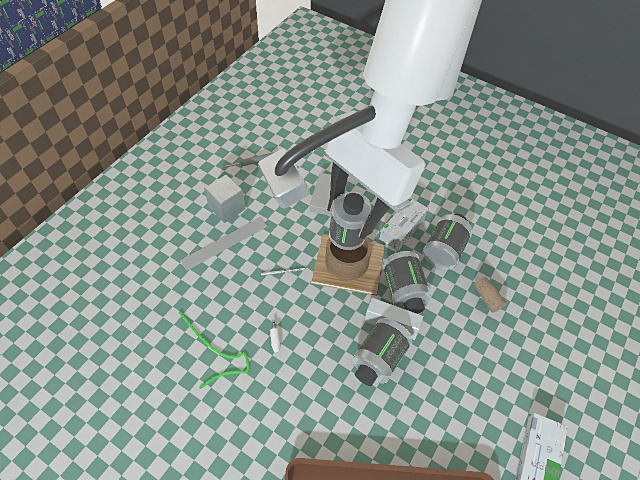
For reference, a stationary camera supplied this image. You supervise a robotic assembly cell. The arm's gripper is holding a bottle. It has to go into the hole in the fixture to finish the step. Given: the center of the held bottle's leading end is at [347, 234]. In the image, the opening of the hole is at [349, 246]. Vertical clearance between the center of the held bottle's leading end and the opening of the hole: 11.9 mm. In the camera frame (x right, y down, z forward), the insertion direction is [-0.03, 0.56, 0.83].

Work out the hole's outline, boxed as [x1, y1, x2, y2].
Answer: [330, 231, 368, 263]

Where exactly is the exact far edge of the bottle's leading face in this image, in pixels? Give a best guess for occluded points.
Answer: [349, 221]

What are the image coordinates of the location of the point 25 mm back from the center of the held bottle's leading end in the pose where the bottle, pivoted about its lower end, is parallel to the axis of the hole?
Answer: [348, 223]

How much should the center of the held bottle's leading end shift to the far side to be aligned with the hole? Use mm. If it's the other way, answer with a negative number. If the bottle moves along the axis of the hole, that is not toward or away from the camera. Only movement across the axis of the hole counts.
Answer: -9.9

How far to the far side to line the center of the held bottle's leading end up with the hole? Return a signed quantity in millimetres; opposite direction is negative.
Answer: -9.9

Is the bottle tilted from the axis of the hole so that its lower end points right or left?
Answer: Left

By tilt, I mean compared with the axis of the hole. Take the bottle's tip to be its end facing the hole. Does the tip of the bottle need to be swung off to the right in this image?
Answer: Yes.
